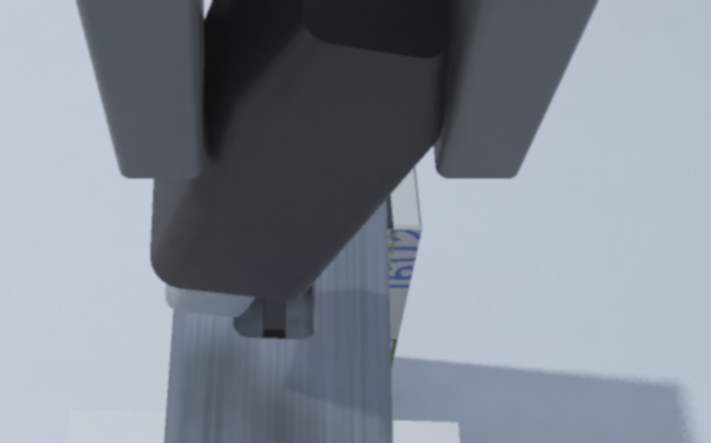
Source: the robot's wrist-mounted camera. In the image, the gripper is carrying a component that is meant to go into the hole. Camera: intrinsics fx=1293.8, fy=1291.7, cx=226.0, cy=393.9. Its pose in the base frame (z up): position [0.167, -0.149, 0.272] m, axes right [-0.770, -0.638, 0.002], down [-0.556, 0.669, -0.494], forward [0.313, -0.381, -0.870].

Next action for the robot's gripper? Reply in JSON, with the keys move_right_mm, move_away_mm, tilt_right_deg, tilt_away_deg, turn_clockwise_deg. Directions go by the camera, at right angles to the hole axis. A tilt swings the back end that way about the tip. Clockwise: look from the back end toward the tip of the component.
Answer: {"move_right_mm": 6.2, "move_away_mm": 4.1, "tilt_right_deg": -14, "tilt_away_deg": 13, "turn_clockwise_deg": 2}

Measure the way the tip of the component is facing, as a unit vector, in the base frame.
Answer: [0.33, -0.03, -0.94]

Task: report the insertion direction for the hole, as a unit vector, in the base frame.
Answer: [0.00, 0.00, -1.00]

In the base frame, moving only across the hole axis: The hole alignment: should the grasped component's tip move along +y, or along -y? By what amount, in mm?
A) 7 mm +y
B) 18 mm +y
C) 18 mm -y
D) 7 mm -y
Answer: D

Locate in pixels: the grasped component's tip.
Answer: (207, 251)

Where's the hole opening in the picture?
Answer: (276, 283)

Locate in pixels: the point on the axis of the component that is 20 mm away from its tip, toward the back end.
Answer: (270, 146)

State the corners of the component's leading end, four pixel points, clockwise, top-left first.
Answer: (169, 184), (248, 195), (245, 319), (163, 310)

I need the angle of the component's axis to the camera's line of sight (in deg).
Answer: 25

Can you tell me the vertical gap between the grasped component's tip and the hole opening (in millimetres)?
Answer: 10

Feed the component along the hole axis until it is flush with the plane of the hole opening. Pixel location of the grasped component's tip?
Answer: (208, 318)
